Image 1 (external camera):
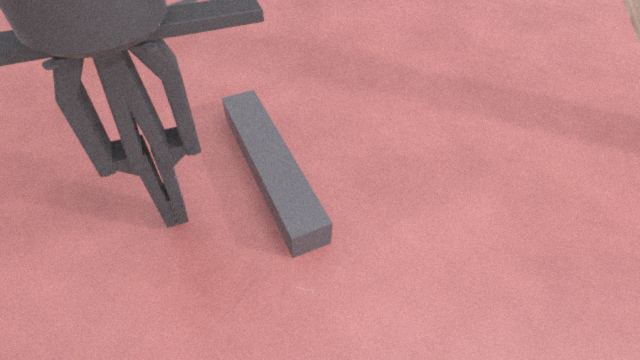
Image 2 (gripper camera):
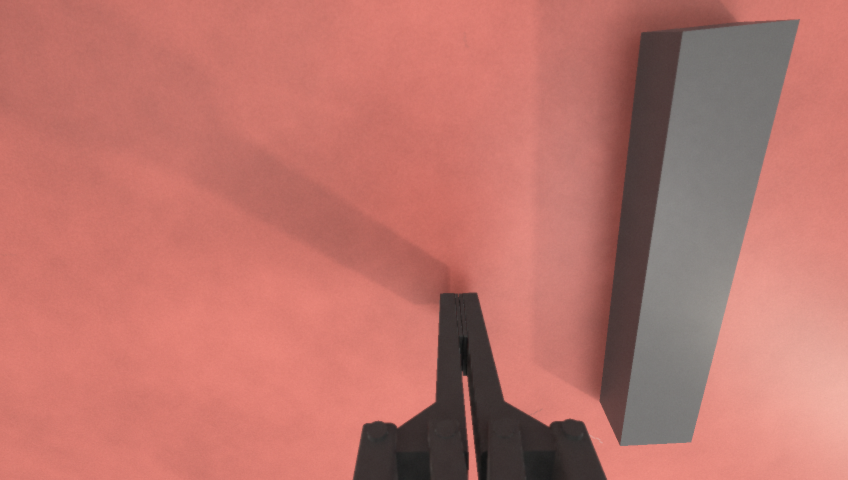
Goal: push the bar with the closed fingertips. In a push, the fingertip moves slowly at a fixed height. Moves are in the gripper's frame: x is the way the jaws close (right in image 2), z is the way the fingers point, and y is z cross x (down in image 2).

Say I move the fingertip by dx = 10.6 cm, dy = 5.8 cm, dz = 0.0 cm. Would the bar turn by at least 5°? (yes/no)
yes
